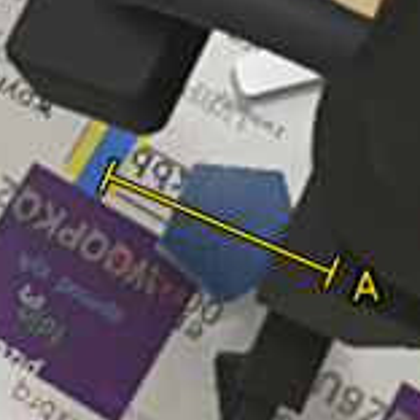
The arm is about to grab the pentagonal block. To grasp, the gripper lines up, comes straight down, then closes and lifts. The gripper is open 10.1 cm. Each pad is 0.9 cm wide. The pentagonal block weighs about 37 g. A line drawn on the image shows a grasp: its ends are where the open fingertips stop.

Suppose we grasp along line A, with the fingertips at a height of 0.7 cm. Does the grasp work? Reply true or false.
true
